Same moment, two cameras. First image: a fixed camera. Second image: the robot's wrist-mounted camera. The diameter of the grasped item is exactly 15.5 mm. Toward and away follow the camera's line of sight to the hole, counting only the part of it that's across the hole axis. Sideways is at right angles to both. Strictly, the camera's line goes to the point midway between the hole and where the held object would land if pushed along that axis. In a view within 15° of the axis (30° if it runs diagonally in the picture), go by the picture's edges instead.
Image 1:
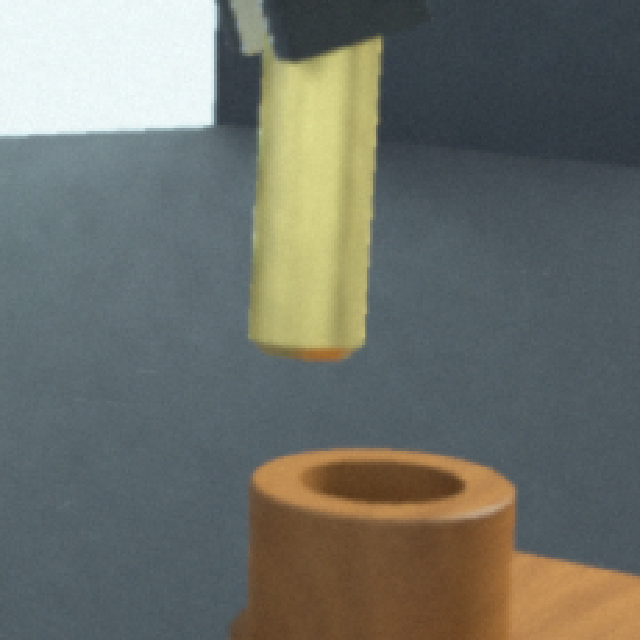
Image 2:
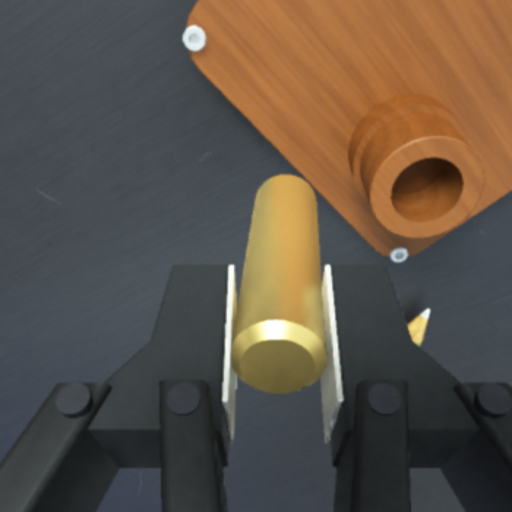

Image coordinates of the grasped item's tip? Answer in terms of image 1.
[304, 354]

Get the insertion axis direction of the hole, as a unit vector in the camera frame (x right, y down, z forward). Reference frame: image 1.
[-0.02, 0.99, 0.13]

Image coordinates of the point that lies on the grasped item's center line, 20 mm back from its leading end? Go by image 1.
[313, 205]

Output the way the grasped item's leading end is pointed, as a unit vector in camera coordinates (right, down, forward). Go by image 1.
[-0.05, 1.00, 0.06]

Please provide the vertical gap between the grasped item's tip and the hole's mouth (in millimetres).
7.1 mm

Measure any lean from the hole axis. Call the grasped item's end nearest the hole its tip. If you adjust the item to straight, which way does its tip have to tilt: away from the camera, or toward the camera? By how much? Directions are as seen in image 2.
Toward the camera, 4 degrees

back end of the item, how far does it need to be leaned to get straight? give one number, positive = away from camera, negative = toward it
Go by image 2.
+4°

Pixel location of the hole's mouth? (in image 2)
[426, 191]

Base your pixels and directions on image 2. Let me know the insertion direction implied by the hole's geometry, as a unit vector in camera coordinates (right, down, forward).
[0.00, -0.59, 0.81]

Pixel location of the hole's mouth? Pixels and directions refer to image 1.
[381, 481]

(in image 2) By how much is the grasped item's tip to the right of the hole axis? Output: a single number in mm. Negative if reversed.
-35.0

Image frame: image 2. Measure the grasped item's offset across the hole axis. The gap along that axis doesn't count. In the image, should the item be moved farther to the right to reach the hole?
Yes

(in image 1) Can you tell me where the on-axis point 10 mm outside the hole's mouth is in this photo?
[384, 395]

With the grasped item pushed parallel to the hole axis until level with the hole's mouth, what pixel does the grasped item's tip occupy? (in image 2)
[284, 187]

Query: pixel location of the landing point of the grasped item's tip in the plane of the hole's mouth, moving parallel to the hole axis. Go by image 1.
[303, 406]

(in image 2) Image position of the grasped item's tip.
[285, 200]

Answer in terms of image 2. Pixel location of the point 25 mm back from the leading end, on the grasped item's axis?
[283, 249]

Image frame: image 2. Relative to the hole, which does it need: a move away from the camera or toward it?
away

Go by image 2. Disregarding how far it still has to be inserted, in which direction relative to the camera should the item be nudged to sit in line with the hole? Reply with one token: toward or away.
away

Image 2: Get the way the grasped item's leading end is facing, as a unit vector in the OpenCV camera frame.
[0.06, -0.55, 0.83]

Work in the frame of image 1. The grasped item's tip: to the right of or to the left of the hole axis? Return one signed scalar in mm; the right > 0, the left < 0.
-9.9

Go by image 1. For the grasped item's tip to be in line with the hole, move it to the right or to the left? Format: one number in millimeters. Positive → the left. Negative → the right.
-9.9
